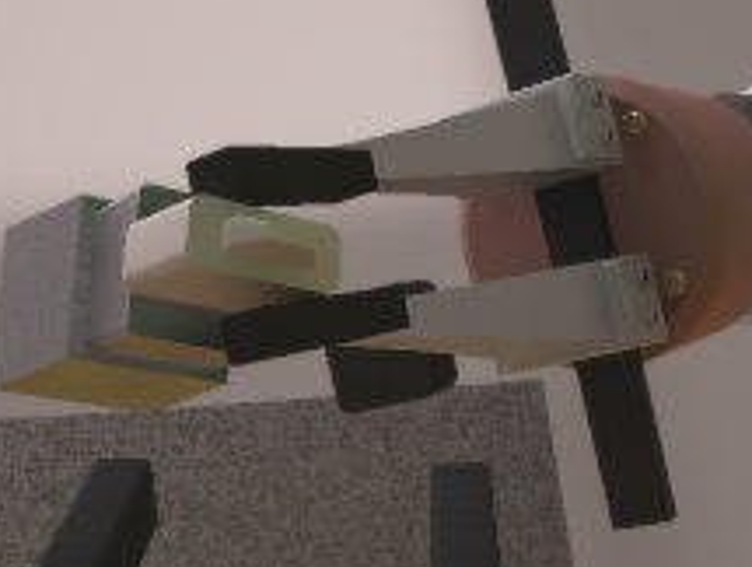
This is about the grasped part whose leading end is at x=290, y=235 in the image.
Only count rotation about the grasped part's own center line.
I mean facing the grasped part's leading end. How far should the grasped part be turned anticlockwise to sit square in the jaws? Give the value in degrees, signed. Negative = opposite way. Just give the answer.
19
